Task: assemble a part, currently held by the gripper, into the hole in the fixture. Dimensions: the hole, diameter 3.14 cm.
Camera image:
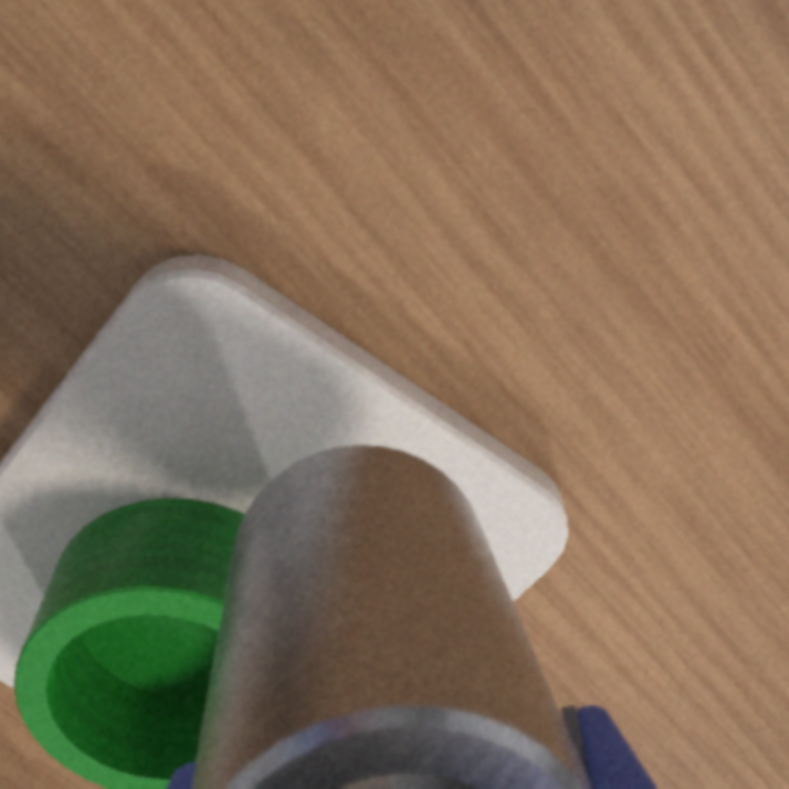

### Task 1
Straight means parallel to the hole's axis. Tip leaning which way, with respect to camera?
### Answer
Away from the camera.
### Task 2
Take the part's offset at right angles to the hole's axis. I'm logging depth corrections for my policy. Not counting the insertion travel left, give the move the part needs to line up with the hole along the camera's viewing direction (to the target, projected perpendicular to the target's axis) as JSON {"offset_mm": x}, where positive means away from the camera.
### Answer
{"offset_mm": 33.8}
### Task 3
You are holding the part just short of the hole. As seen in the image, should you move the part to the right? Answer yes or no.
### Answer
No
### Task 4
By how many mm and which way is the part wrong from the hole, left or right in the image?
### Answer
23.0 mm right
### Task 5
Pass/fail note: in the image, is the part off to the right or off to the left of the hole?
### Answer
Off to the right
